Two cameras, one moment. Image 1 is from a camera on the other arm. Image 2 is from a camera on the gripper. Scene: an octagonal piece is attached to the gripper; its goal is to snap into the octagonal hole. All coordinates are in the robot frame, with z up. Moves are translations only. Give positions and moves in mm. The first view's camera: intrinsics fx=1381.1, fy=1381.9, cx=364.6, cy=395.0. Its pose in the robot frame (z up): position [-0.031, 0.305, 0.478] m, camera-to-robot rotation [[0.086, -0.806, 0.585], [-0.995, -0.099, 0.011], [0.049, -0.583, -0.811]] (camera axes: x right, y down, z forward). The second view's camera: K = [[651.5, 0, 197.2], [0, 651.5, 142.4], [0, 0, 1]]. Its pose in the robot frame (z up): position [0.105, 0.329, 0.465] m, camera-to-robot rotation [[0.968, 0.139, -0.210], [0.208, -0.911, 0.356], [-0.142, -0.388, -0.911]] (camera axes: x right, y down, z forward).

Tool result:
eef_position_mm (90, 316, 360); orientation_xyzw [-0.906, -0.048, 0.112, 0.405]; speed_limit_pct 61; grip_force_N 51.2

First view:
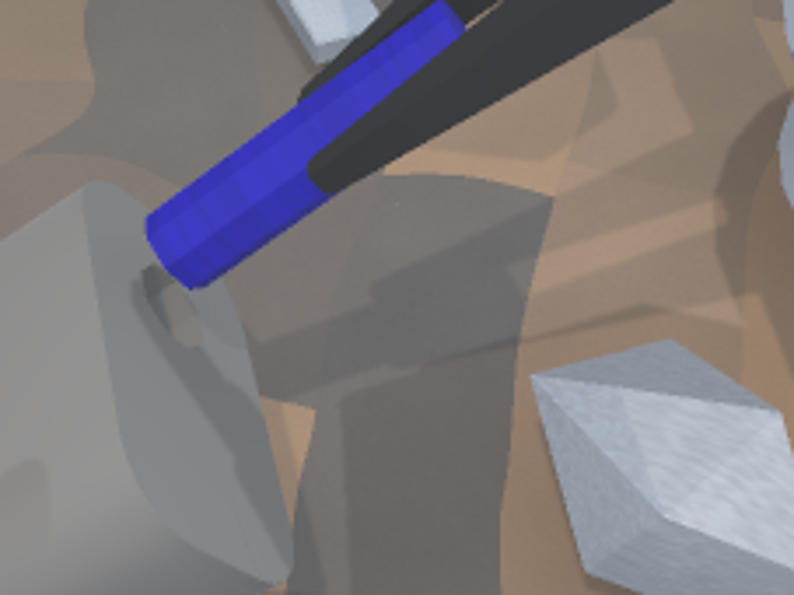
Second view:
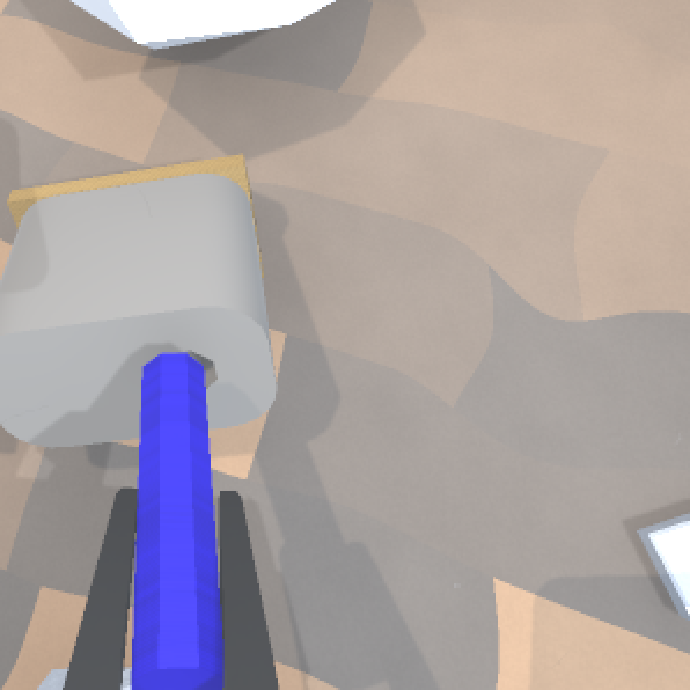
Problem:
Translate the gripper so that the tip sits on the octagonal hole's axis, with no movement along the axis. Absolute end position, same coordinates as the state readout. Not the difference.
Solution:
(92, 312, 353)
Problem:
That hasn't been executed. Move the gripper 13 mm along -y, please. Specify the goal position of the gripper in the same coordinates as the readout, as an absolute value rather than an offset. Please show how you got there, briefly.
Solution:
Now at (90, 316, 360)
Move by (0, -13, 0)
x: 90 + 0 = 90
y: 316 - 13 = 303
z: 360 + 0 = 360
Answer: (90, 303, 360)
